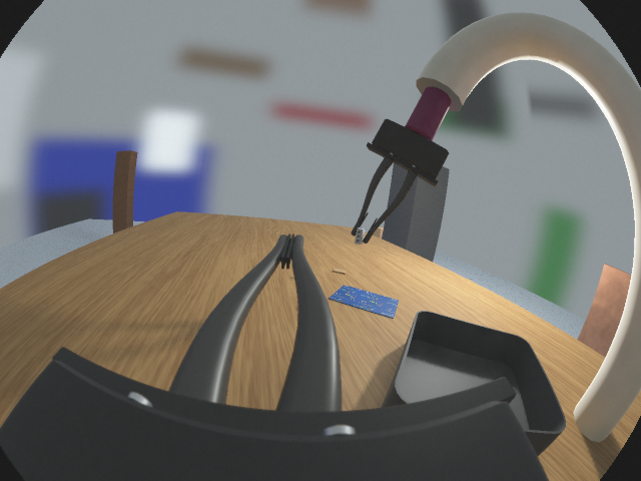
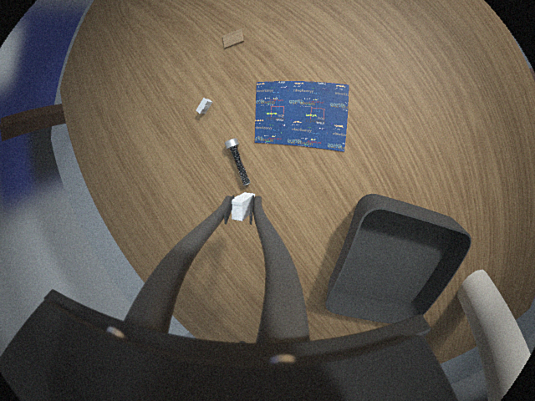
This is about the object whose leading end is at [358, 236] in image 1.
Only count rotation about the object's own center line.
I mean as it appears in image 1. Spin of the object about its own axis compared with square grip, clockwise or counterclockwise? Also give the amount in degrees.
counterclockwise, 21°
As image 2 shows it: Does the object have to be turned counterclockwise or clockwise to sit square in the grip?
counterclockwise
